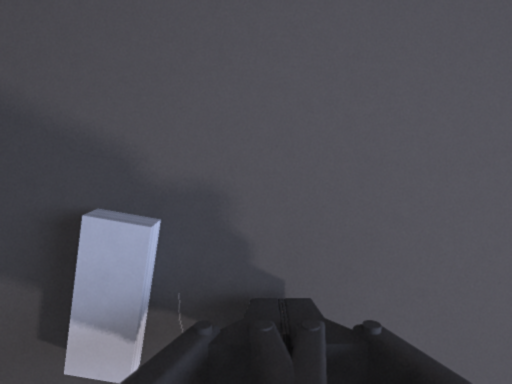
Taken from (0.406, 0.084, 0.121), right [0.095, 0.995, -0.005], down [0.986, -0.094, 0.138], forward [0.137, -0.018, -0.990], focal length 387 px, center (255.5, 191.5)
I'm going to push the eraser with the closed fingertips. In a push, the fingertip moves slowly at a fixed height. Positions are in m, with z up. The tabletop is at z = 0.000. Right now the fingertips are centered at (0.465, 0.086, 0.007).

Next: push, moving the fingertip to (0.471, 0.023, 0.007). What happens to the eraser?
It slides, and turns clockwise by about 45° (seen from above).
